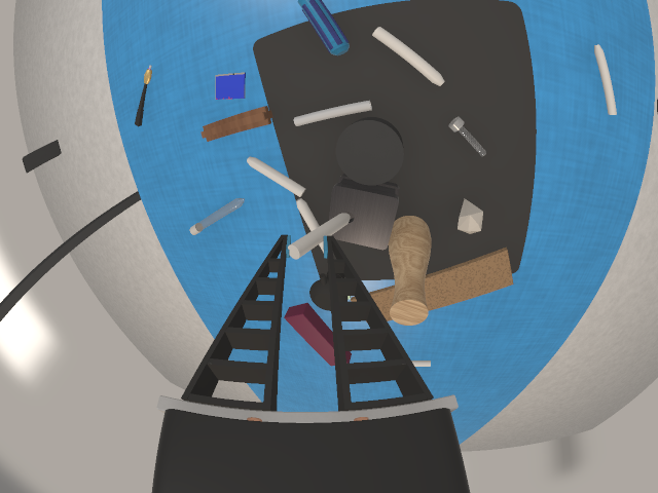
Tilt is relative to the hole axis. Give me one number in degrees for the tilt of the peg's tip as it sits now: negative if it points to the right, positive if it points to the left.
-20°
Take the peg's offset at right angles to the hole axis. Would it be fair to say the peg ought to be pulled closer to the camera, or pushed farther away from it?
pushed
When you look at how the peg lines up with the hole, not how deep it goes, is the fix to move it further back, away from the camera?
Yes
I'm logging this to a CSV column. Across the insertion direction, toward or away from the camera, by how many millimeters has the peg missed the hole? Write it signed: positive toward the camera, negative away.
4
